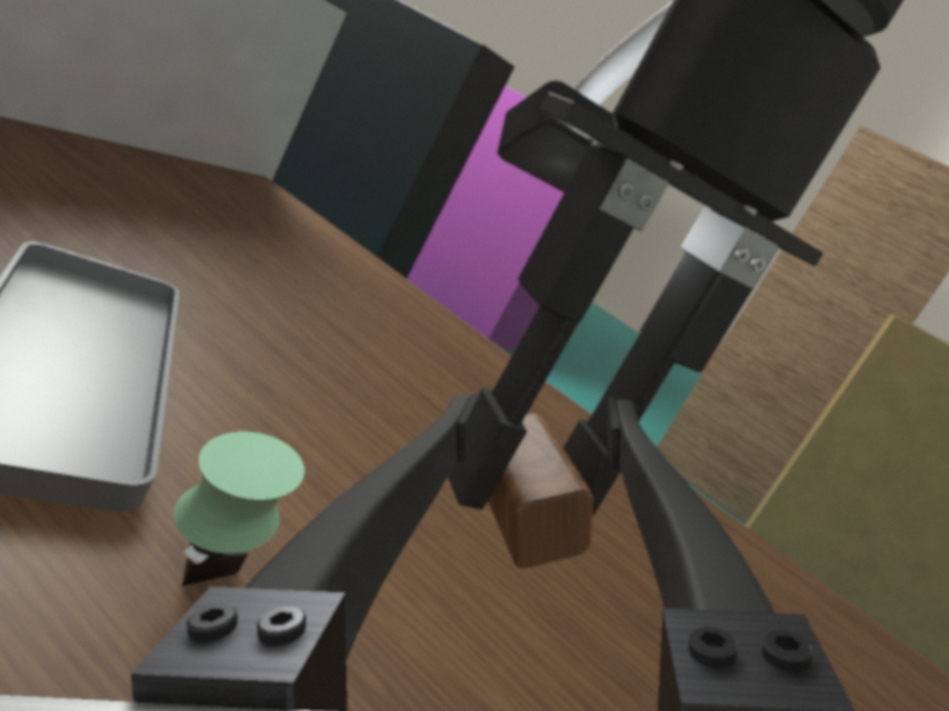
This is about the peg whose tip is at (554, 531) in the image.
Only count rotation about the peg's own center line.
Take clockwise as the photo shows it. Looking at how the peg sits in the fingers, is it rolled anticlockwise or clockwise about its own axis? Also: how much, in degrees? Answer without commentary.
30 degrees anticlockwise
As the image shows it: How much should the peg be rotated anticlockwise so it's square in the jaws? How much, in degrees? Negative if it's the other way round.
-30
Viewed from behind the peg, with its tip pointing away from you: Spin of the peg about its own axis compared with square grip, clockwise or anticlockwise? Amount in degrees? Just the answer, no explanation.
30 degrees clockwise
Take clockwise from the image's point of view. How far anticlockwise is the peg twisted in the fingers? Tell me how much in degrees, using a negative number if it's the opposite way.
30
